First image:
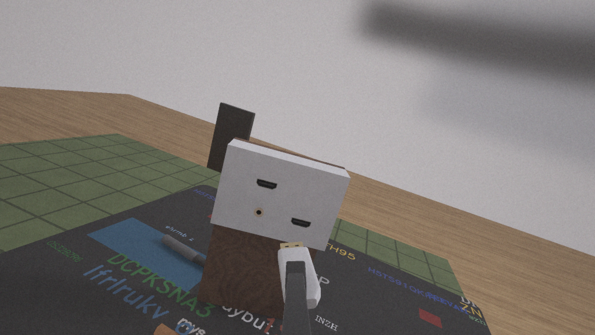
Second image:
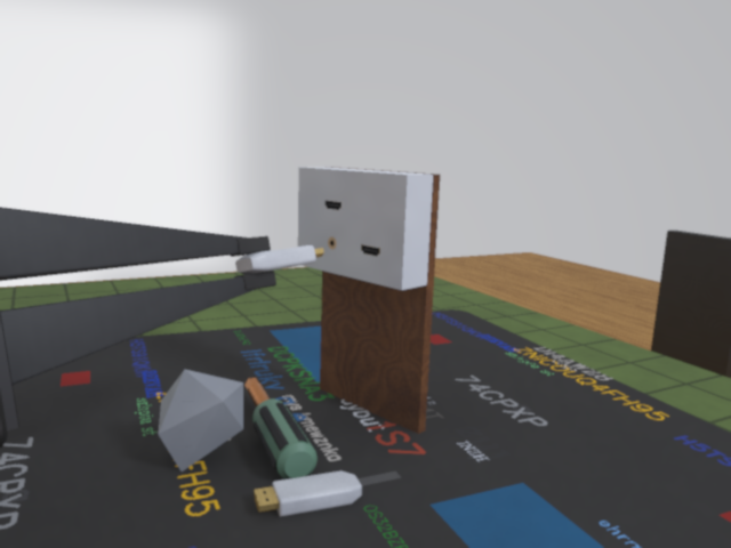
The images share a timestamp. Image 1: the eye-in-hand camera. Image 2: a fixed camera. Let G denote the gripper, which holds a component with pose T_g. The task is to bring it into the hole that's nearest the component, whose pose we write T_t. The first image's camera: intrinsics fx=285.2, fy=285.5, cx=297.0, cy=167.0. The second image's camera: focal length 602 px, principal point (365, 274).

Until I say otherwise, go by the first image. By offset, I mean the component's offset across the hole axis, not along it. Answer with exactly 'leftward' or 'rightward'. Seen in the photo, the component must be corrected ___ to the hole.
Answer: rightward
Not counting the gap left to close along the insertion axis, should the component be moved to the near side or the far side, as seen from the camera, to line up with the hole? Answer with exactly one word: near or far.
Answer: far
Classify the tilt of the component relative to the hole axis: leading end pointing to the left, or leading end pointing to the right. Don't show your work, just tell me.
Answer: left
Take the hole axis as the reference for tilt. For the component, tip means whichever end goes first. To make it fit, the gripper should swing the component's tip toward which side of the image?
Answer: Right
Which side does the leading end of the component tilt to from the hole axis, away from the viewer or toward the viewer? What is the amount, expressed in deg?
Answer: 1.8° toward
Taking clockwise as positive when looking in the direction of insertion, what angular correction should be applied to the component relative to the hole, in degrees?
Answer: 16.5°
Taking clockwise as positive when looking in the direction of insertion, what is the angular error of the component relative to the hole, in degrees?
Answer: -16.5°
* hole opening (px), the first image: (300, 222)
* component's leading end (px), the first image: (291, 245)
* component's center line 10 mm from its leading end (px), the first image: (293, 254)
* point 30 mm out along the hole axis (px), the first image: (302, 244)
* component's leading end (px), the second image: (314, 253)
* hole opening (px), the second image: (370, 250)
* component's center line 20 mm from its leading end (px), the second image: (288, 258)
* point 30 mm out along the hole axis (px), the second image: (330, 255)
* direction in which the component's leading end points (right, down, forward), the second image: [0.61, -0.13, 0.78]
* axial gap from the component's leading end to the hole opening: 34.8 mm
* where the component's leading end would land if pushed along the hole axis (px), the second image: (361, 248)
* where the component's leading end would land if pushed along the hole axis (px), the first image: (291, 220)
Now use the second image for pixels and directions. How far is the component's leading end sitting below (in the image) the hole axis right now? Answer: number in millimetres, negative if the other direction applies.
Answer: -2.1
